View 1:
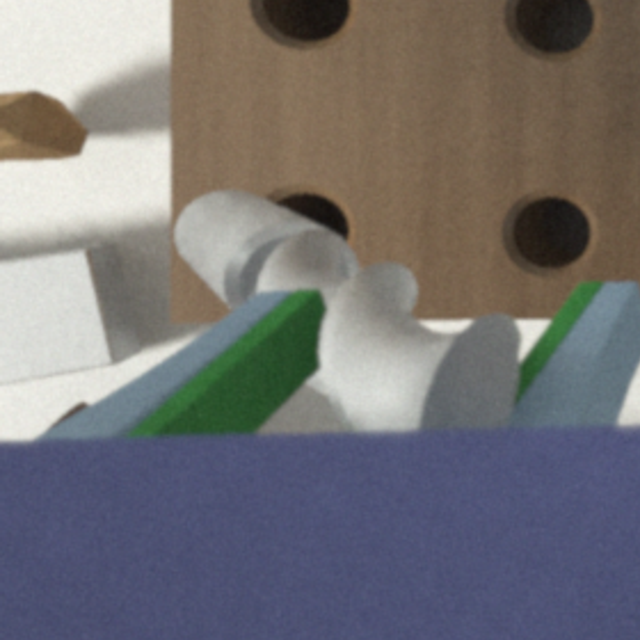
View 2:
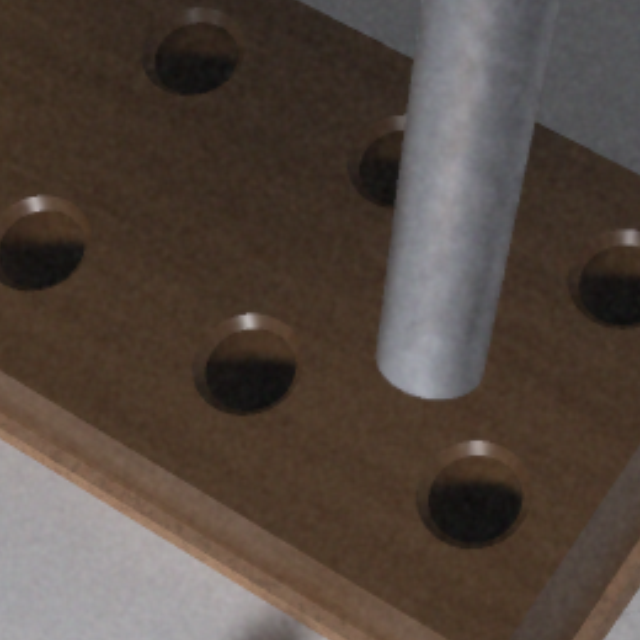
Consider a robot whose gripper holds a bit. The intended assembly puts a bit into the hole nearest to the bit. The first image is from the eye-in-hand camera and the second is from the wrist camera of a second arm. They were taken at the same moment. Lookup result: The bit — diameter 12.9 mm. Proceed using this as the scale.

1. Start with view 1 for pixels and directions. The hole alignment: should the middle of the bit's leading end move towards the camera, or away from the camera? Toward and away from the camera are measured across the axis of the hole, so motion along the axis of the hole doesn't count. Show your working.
View 1: leading end at (228, 232), hole at (302, 231)
View 2: leading end at (429, 370), hole at (474, 494)
Let g be the gap along the axis, d the offset away from view 1's camera, and s the offset downward in view 1
s ≈ -1.9 mm
In view 1 it looks 8.9 mm out along the axis: 0.33 g + 0.95 d + 0.01 s = 8.9
In view 2 it looks 15.5 mm out along the axis: 0.42 g - 0.72 d - 0.55 s = 15.5
Solving: g = 31.7 mm, d = -1.6 mm
=> Away
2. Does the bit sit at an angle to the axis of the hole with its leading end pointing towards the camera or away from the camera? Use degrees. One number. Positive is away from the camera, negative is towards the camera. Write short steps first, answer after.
Leading end at (228, 232)
50 mm back along its center line: (285, 273)
If it were straight, that would be at (21, 269)
The difference has a component of 229.1 px towards the camera
At about 10.46 px/mm, that's 229.1 / 10.46 = 21.9 mm
Its back end leans asin(21.9 / 50) = 26° that way, so its leading end points away from the camera
=> 26
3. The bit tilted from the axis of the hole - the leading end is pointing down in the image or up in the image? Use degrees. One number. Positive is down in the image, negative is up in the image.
-7
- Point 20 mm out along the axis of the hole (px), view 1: (254, 240)
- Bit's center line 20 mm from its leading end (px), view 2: (452, 228)
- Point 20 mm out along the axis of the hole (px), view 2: (453, 431)
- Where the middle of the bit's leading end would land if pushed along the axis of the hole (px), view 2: (465, 480)
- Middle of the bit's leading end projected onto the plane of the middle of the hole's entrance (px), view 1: (310, 218)
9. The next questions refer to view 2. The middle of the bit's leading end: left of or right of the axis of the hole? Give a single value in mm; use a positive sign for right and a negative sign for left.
-0.6
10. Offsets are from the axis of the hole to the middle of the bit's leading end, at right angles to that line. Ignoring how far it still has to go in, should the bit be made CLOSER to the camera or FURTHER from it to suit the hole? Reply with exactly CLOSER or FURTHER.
CLOSER
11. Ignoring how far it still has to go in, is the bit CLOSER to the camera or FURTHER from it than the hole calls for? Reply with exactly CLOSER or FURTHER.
FURTHER
